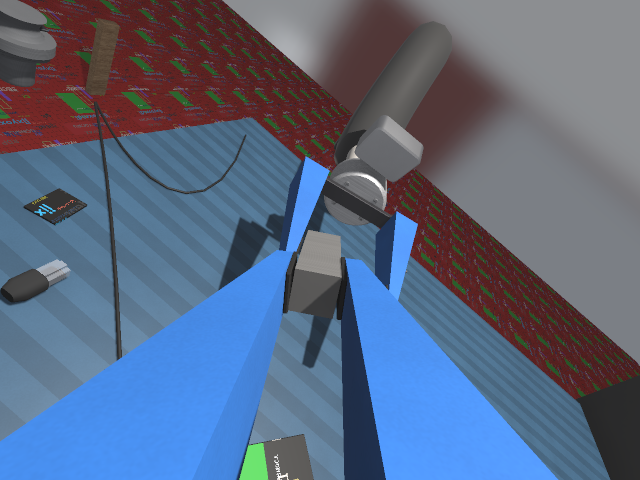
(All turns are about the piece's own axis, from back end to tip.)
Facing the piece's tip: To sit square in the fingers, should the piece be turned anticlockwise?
no
